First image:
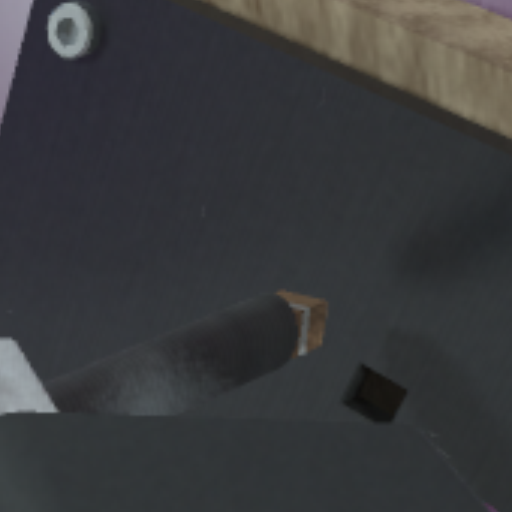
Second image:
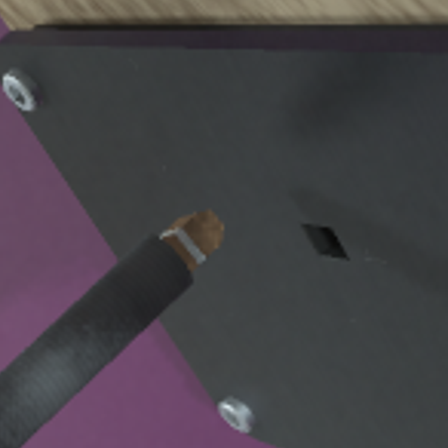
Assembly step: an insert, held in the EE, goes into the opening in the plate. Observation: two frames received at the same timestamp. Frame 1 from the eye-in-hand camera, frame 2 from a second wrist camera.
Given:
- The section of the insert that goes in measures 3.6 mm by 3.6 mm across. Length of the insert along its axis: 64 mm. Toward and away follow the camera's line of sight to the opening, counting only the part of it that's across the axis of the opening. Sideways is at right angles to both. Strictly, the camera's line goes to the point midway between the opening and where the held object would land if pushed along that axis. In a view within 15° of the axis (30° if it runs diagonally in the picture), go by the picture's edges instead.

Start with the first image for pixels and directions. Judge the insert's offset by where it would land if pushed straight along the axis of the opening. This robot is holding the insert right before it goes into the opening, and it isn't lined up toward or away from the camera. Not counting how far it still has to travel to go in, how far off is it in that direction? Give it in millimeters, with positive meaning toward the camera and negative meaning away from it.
+4.0 mm
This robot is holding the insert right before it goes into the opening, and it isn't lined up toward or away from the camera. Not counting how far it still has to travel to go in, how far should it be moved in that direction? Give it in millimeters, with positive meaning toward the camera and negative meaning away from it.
-4.0 mm
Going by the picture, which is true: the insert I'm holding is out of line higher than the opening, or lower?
higher
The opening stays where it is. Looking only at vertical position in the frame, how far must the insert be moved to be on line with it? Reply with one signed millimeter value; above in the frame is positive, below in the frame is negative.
-7.8 mm
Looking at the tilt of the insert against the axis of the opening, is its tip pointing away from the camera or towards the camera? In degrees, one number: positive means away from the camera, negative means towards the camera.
+2
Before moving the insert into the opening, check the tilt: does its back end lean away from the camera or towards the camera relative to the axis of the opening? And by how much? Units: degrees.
Towards, 2 degrees
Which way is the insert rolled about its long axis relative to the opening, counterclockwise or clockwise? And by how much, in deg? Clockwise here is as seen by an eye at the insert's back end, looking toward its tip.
Counterclockwise, 17 degrees
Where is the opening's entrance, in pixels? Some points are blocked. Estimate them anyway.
(372, 397)
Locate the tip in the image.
(314, 312)
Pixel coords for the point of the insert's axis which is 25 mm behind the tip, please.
(95, 406)
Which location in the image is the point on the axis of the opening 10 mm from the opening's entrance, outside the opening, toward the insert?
(293, 438)
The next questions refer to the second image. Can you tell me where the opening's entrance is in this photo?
(325, 243)
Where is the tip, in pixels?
(212, 219)
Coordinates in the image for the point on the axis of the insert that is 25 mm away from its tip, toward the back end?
(17, 403)
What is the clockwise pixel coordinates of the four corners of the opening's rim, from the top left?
(301, 224), (331, 229), (349, 262), (319, 256)
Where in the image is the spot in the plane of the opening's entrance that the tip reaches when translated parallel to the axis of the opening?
(256, 174)
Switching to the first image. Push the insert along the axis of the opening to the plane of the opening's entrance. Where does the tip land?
(361, 290)
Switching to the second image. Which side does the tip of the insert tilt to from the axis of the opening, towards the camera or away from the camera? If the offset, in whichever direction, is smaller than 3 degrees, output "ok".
ok
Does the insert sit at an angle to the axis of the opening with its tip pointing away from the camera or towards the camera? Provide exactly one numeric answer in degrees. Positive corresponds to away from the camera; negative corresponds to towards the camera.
+1
